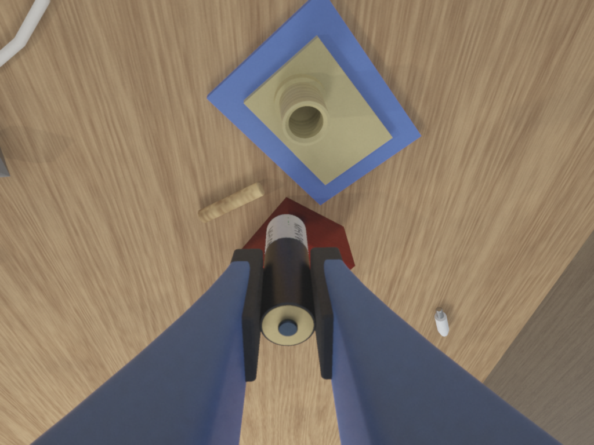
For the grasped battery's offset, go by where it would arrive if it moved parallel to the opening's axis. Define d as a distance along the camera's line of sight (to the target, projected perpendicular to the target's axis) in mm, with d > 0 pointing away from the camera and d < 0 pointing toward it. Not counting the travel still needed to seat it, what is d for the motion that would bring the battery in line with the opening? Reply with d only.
-17.7
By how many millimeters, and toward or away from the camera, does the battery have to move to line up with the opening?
17.7 mm toward the camera.
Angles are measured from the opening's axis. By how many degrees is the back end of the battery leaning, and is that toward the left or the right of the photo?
2°, toward the left.
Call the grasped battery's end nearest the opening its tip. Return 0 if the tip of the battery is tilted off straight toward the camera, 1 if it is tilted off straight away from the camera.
1
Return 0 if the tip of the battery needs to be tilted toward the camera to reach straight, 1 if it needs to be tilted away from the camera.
0
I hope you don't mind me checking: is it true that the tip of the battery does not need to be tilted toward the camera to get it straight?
No
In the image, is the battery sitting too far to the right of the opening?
No
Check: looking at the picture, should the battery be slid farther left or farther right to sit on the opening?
Farther right
